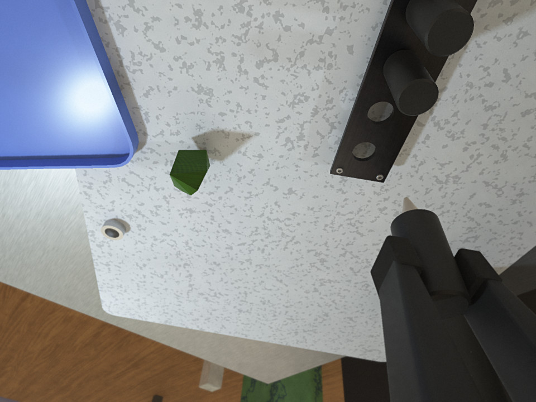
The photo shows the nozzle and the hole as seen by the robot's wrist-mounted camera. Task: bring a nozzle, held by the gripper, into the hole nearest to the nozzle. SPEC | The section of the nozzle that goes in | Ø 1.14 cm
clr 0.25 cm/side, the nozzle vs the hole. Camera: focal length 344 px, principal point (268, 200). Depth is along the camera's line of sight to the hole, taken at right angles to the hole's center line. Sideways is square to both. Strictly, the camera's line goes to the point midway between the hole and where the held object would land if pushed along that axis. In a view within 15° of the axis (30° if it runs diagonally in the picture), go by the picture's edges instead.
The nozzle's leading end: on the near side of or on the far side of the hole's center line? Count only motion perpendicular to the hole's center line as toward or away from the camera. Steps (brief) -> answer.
Leading end at (405, 198), hole at (380, 113)
Gap along the axis ≈ 81.6 mm
Pushed straight in, it lands at (377, 111)
Its miss has a component of 2.4 px to the near side
Scale that way ≈ 1.35 px/mm
Offset = 2.4 / 1.35 = 1.8 mm
Answer: Near side

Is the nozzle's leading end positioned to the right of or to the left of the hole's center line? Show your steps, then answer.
Leading end at (405, 198), hole at (380, 113)
Gap along the axis ≈ 81.6 mm
Pushed straight in, it lands at (377, 111)
Its miss has a component of 2.6 px left
Scale that way ≈ 1.68 px/mm
Offset = 2.6 / 1.68 = 1.5 mm
Answer: Left
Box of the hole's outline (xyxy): [367, 101, 394, 124]
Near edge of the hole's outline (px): (377, 102)
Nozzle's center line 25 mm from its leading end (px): (419, 240)
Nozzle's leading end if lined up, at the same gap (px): (410, 200)
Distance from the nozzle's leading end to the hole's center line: 2.4 mm
